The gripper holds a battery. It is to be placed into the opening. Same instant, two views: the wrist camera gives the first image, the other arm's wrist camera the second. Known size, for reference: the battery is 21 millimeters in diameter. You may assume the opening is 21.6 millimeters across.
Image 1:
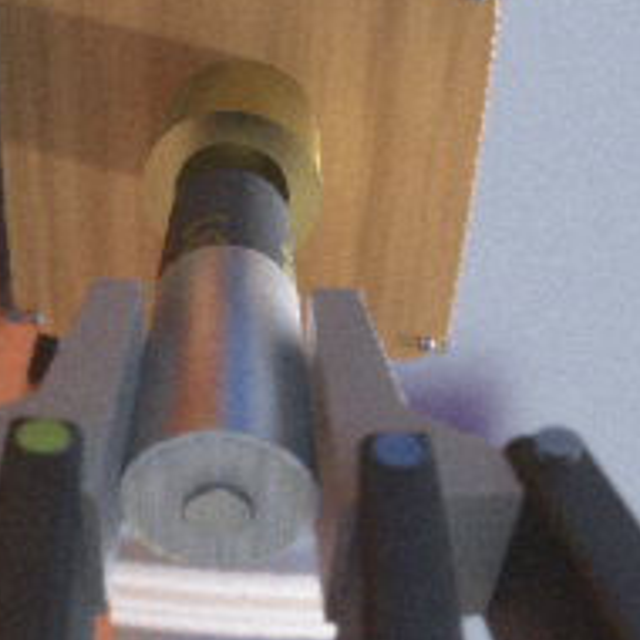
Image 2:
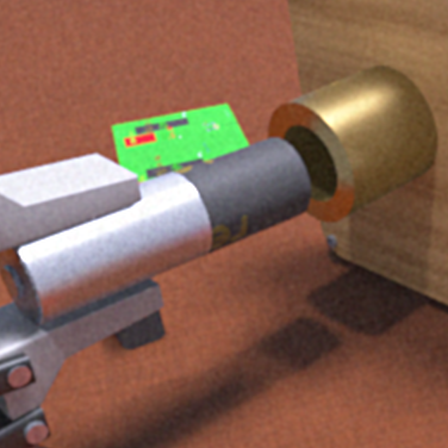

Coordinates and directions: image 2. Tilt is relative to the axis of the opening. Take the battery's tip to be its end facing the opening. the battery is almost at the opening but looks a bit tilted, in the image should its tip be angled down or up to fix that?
its tip should be angled up.
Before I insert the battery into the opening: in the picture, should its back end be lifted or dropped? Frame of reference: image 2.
Dropped
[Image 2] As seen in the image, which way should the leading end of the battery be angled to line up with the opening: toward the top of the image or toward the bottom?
top
